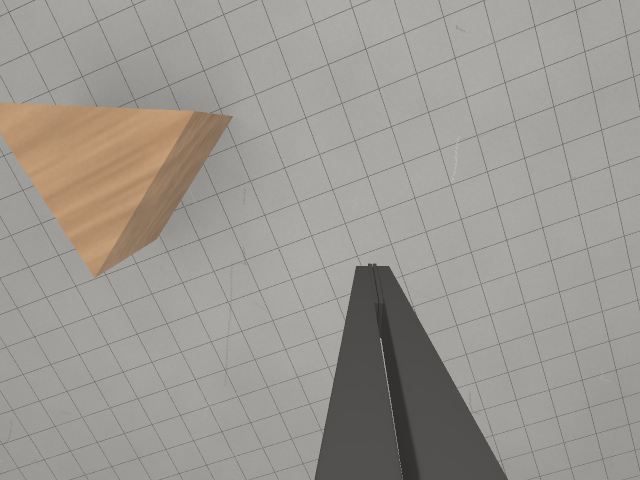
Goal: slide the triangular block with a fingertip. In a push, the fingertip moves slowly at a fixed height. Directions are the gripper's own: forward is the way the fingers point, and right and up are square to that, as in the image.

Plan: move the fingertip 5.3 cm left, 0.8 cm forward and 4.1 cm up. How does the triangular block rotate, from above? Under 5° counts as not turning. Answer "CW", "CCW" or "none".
CCW

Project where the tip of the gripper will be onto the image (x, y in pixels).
(141, 104)

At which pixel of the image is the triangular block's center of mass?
(128, 161)

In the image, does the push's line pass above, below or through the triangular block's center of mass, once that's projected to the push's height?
Above it
